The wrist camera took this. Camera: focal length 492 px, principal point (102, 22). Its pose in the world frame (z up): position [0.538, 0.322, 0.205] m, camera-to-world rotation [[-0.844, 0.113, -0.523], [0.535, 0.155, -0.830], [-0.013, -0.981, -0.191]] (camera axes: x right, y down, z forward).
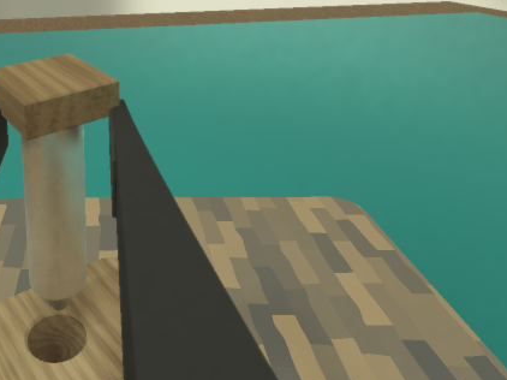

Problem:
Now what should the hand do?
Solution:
Swing the held peg's rear end 4 degrees away from the viewer, pivoting on its lower end. Shift the held peg 1.0 mm to the left and 5.2 mm toward the viewer. Then guide it straight in.
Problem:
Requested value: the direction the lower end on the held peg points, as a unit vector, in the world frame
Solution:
[-0.04, -0.06, -1.00]
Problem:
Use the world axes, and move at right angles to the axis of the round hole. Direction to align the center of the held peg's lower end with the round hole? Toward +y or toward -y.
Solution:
+y
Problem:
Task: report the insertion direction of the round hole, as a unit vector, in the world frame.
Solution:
[0.00, 0.00, -1.00]
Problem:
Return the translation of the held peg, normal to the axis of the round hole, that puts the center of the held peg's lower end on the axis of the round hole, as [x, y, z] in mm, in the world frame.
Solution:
[3.1, 4.2, 0.0]
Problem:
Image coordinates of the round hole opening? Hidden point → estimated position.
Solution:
(57, 334)
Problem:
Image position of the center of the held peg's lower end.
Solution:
(59, 304)
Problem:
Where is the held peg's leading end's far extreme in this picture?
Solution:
(59, 299)
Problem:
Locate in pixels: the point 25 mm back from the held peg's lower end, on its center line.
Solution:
(56, 233)
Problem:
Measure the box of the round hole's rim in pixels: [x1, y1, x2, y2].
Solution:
[27, 312, 86, 360]
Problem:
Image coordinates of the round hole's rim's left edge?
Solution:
(27, 337)
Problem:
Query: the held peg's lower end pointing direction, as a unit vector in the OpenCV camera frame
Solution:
[0.01, 0.96, 0.26]
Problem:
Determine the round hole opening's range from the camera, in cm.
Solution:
16.9 cm
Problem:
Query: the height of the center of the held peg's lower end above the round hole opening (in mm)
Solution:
5.4 mm
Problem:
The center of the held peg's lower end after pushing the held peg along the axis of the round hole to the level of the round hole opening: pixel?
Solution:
(59, 320)
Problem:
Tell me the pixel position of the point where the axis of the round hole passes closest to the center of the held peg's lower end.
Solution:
(56, 318)
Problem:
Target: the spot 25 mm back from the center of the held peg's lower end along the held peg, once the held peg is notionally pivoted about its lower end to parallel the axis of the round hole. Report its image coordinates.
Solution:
(56, 228)
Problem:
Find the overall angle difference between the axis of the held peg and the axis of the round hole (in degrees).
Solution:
4 degrees
